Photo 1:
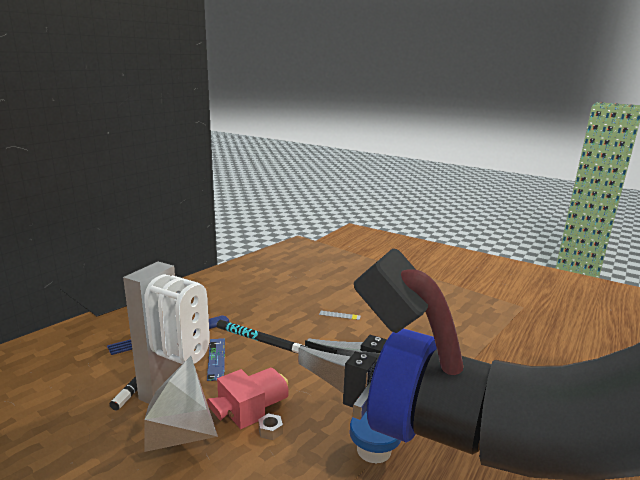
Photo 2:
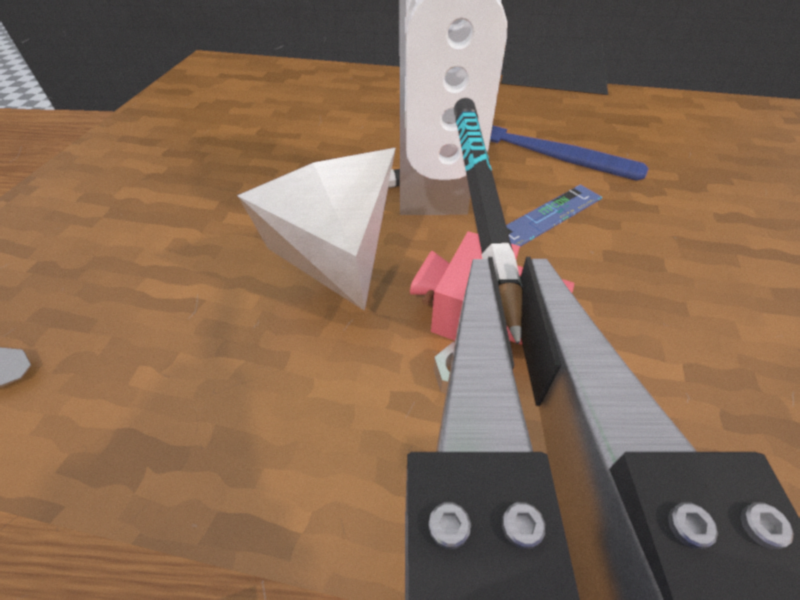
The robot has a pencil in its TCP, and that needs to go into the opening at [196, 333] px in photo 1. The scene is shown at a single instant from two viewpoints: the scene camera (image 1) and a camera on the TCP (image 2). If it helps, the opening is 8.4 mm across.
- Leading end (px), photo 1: (218, 323)
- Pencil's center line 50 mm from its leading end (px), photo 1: (269, 339)
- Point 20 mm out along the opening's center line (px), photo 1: (215, 339)
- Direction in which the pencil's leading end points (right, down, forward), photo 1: [-0.89, -0.20, 0.41]
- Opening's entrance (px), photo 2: (452, 119)
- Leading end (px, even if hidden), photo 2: (464, 107)
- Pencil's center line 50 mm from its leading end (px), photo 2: (484, 196)
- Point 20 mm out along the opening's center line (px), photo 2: (456, 145)
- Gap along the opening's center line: 23.5 mm
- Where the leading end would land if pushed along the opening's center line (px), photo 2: (458, 77)
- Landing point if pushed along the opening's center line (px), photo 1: (196, 316)

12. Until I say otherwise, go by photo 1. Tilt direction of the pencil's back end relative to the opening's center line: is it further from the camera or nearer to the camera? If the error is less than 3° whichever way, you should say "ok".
ok

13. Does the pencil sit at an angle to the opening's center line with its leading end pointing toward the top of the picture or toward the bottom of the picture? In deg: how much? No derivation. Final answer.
0°

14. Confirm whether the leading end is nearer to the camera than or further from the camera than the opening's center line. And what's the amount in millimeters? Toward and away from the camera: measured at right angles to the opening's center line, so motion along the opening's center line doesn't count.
Nearer, 9.2 mm

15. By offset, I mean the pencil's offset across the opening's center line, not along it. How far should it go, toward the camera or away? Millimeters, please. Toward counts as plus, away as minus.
-9.2 mm

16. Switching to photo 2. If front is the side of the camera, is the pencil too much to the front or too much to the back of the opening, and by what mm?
Too much to the front, 15.3 mm.

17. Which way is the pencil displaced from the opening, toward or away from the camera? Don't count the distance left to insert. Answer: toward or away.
toward

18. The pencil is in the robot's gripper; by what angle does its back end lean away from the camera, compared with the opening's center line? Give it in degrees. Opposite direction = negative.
0

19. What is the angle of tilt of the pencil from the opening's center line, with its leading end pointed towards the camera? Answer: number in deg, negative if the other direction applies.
0
